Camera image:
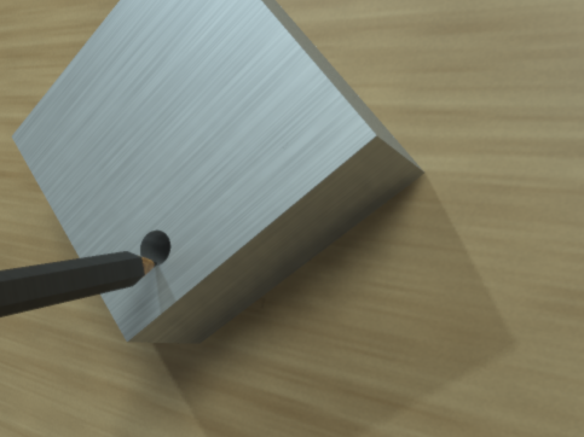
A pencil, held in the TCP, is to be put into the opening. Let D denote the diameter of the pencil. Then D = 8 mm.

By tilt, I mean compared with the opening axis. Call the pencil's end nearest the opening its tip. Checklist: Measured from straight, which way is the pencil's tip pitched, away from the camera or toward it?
The tip is pitched 6° away from the camera.

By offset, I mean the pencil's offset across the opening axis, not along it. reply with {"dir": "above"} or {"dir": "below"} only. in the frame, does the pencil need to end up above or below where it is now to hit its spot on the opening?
{"dir": "above"}

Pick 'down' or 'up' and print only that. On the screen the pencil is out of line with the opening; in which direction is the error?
down

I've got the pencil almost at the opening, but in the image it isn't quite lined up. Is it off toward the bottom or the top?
bottom

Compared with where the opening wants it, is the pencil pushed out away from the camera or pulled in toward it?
Pulled in

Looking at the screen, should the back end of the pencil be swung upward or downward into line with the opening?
upward

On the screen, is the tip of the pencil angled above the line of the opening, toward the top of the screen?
Yes
